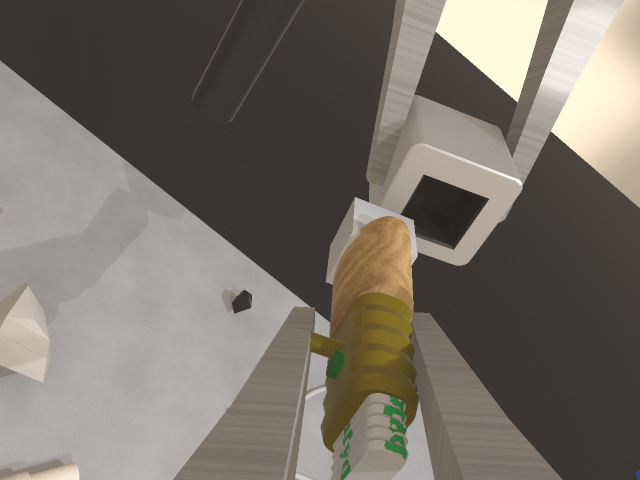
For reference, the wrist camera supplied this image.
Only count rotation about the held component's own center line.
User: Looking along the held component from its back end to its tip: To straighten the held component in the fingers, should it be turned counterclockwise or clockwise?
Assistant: Counterclockwise
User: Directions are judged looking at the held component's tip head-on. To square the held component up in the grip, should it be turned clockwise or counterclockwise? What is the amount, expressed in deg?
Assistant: Clockwise, 21°
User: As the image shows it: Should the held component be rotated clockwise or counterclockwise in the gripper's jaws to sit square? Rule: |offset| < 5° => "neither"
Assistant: Counterclockwise
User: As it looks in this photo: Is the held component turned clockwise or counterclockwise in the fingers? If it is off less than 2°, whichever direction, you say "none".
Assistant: Clockwise
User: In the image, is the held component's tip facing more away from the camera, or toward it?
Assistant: Away
